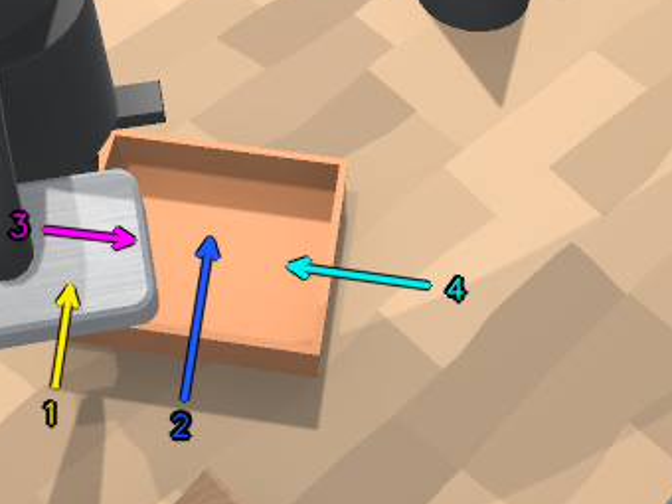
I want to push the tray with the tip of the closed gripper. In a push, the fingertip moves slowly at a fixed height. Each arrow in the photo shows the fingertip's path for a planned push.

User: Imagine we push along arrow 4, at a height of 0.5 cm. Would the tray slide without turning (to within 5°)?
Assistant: Yes.

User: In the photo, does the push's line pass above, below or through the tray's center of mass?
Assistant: Through it

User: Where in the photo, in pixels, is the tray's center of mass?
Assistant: [209, 251]

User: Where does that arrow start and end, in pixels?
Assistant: From [427, 285] to [290, 266]
